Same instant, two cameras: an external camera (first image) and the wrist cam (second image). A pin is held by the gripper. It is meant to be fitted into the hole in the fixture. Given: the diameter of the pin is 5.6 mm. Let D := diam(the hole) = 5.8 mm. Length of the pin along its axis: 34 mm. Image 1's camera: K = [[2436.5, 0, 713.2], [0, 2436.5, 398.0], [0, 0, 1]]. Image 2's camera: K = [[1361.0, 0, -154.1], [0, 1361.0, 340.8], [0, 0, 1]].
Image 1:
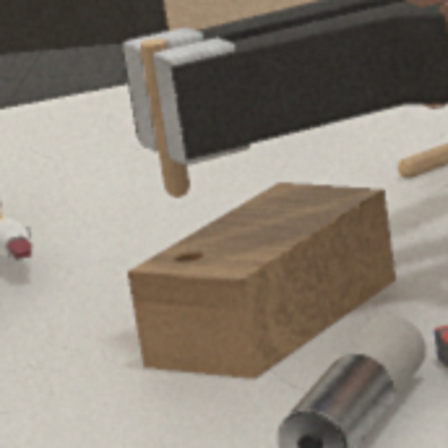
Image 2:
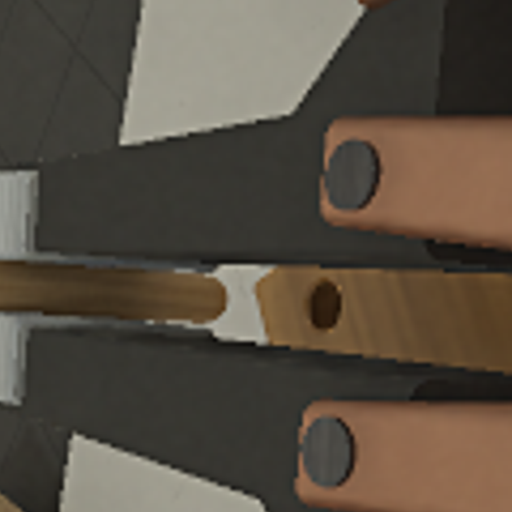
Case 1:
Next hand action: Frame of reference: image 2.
It's lined up and straight, so guide it straight in.
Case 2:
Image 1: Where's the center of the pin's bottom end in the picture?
(179,196)
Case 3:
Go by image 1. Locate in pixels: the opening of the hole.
(188,256)
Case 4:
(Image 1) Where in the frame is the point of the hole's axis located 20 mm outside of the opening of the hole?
(174,168)
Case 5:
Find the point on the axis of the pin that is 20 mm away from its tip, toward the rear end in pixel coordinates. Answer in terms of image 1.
(164,106)
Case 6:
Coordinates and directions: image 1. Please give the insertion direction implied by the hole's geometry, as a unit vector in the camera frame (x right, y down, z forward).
[0.07, 0.92, 0.39]
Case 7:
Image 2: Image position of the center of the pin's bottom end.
(223,300)
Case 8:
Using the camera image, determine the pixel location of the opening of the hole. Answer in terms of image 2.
(321,306)
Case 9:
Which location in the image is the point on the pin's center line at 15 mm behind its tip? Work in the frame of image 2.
(107,292)
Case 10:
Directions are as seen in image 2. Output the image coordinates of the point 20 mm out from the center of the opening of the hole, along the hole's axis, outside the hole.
(174,297)
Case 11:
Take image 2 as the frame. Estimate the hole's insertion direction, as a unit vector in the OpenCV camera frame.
[0.94, 0.04, 0.34]
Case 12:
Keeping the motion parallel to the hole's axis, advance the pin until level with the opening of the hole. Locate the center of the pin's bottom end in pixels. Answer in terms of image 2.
(321,306)
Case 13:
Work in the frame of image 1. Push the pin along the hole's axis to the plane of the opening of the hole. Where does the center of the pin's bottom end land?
(188,256)
